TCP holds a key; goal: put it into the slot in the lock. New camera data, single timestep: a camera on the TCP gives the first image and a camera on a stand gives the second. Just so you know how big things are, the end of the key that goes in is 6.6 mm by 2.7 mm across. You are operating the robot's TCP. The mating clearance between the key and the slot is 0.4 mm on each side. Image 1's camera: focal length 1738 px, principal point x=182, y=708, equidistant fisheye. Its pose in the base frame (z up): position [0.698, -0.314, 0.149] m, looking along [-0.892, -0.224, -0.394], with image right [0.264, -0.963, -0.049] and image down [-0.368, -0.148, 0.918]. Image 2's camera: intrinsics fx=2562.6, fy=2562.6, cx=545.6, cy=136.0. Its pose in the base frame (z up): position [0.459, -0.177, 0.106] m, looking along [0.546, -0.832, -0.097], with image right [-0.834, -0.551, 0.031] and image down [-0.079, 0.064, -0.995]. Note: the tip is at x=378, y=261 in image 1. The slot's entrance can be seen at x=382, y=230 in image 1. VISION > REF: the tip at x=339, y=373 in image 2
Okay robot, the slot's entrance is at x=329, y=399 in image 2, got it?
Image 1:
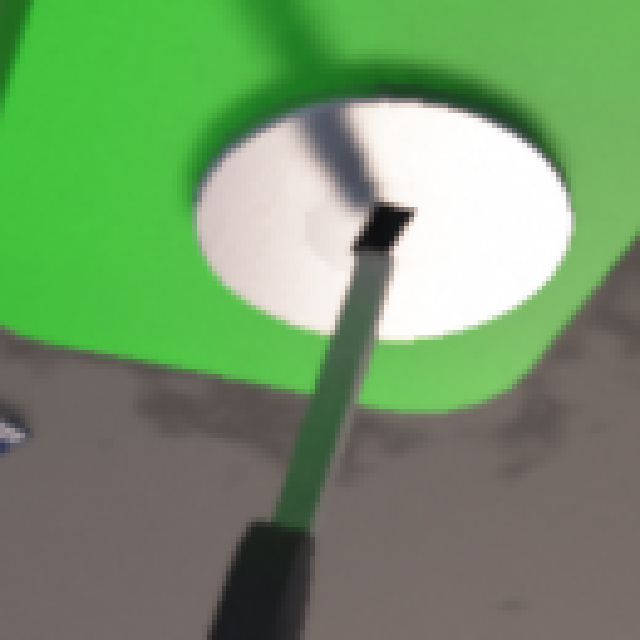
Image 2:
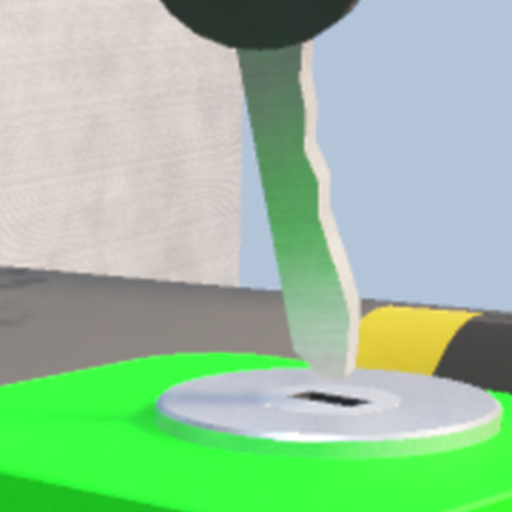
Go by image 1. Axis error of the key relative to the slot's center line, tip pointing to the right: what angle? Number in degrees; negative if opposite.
12
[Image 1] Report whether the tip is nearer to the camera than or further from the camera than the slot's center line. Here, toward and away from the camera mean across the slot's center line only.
further
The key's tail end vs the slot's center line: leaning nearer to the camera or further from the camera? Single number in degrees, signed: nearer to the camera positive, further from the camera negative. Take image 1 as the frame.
8
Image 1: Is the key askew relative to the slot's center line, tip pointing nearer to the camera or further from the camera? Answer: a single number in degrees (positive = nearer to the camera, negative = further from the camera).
-8
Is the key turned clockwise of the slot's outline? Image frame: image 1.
No.
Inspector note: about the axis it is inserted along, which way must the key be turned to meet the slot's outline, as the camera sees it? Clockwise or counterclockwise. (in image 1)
clockwise
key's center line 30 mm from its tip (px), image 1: x=288, y=555
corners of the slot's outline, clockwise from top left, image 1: x=378, y=198, x=420, y=208, x=387, y=261, x=346, y=252
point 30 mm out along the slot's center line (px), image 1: x=386, y=559
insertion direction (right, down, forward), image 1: [0.05, -0.92, 0.39]
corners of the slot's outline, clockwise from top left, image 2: x=284, y=396, x=309, y=390, x=374, y=402, x=350, y=408
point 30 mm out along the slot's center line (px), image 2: x=337, y=61
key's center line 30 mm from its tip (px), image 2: x=278, y=47
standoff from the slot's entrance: 2.4 mm
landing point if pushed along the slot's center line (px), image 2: x=338, y=400
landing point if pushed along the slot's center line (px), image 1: x=378, y=237
